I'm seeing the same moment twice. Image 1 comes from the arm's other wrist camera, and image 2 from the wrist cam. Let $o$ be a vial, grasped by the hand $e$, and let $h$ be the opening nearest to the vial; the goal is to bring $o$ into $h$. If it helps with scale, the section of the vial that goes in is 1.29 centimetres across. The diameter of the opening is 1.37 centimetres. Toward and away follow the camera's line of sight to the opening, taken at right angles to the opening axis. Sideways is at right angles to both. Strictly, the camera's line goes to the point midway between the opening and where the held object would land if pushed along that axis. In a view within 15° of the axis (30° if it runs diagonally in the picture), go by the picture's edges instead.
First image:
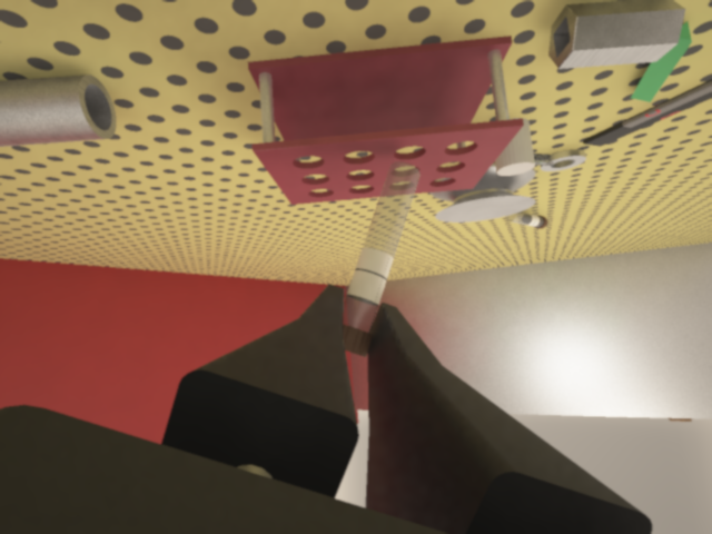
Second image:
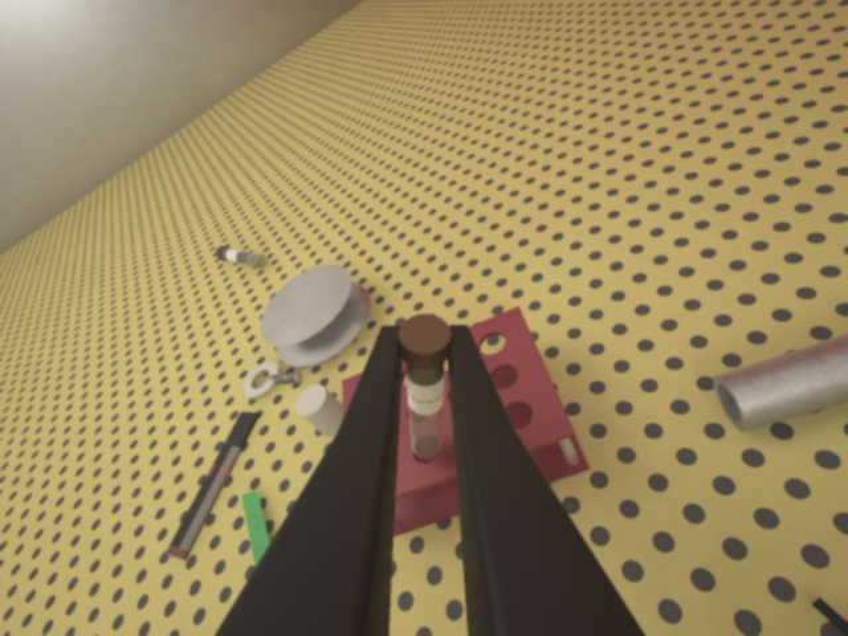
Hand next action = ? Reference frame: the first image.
Tilt the vial's tail end 21.8° to the right and 9.1° away from the viewer, pivoting on its leading end. Move the vial 2 mm to the right and 4 mm away from the viewer. Then guide it straight in.
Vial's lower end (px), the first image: (405, 169)
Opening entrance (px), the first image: (409, 153)
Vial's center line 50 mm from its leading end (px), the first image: (368, 281)
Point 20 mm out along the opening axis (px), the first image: (414, 198)
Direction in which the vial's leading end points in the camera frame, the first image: [0.31, -0.93, 0.20]
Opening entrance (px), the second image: (426, 449)
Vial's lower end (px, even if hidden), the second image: (426, 445)
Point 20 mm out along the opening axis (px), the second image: (407, 428)
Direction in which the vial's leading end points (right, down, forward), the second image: [0.01, 0.65, 0.76]
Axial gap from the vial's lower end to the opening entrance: 8 mm
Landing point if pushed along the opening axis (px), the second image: (433, 453)
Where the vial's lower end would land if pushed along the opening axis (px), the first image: (403, 150)
